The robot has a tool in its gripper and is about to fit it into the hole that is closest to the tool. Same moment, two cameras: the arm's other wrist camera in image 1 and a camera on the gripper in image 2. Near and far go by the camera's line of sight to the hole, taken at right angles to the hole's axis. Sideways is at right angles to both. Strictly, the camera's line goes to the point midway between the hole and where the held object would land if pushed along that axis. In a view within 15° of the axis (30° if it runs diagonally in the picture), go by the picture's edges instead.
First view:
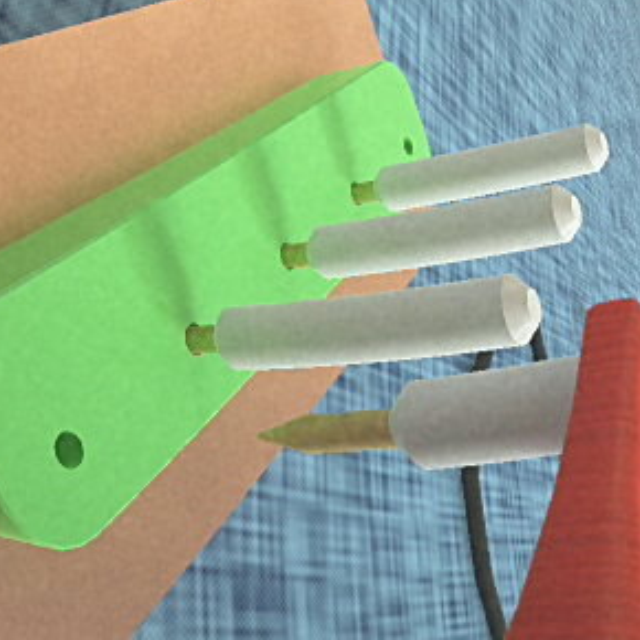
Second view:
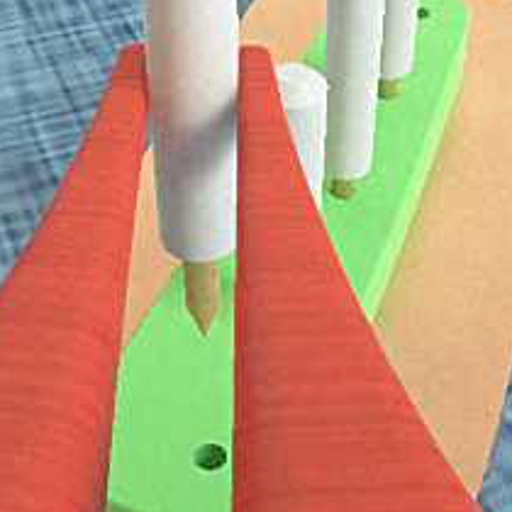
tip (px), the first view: (258, 436)
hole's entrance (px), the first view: (69, 450)
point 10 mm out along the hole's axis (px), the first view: (140, 457)
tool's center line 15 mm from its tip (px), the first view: (408, 426)
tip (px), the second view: (204, 333)
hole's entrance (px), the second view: (210, 456)
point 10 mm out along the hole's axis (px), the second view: (207, 416)
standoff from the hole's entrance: 23 mm
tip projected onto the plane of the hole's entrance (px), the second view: (210, 437)
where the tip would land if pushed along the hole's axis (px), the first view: (79, 427)
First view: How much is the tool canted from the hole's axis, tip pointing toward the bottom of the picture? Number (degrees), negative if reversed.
2
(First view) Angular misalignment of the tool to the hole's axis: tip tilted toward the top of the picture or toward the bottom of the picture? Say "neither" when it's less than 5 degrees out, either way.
neither
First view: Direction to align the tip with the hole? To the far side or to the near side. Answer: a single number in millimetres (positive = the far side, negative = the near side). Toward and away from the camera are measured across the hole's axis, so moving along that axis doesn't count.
-2
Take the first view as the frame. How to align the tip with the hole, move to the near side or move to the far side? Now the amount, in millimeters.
2 mm to the near side
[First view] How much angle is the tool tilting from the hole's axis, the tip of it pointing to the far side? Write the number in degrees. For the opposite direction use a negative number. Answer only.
-1
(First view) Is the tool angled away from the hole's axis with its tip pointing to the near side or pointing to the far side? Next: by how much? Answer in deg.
1 degree to the near side
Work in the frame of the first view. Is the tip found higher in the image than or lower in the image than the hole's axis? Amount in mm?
3 mm higher
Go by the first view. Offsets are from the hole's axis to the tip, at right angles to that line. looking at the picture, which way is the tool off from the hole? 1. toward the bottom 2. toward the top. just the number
2
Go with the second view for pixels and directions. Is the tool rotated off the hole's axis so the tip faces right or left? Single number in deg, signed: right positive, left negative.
0
